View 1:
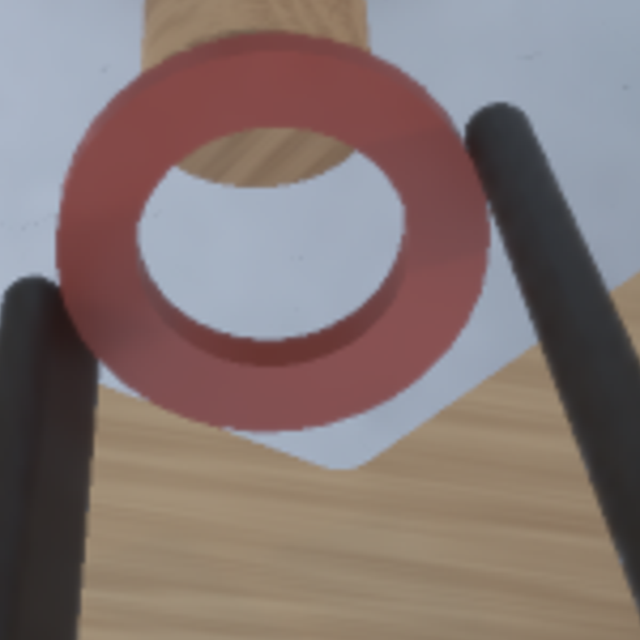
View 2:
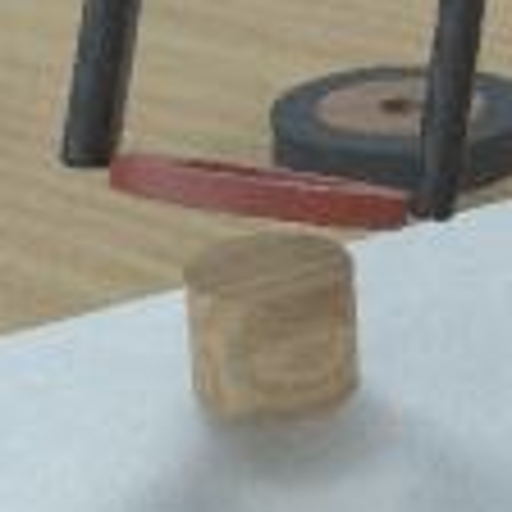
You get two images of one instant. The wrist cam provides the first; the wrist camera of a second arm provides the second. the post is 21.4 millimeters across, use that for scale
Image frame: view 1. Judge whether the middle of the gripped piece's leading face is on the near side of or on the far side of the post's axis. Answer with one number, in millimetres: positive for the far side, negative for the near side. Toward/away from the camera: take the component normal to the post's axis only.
3.8
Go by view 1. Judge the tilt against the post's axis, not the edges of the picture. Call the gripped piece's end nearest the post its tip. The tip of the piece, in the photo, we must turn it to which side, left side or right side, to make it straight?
right
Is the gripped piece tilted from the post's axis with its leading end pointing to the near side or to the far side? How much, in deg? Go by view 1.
21.7° to the far side
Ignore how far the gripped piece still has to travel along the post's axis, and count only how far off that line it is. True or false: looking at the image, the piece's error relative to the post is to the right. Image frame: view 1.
True
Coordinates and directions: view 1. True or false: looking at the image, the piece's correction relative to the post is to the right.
False
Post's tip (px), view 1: (256, 112)
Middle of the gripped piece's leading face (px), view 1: (270, 225)
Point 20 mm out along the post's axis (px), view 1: (259, 299)
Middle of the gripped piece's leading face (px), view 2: (258, 207)
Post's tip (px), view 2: (269, 266)
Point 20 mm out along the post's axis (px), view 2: (259, 118)
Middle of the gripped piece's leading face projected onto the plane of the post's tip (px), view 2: (262, 279)
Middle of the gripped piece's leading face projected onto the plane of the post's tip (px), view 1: (268, 139)
